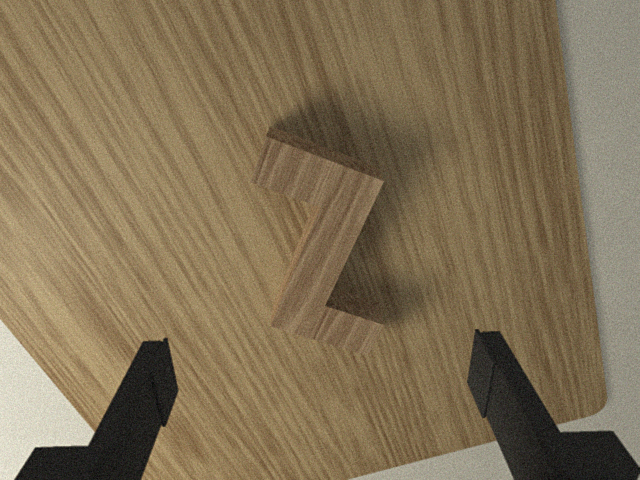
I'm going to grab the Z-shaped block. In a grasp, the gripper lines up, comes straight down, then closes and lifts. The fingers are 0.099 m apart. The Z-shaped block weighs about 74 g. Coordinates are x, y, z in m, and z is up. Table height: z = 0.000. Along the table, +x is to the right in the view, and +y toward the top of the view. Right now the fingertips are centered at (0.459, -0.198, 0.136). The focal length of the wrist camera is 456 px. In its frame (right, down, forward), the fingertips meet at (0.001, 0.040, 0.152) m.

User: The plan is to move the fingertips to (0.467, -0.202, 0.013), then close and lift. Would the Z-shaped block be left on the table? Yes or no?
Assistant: No

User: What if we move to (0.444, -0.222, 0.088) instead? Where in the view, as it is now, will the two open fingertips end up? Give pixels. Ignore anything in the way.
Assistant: (175, 334) and (395, 327)

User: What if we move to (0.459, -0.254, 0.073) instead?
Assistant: (222, 367) and (416, 361)
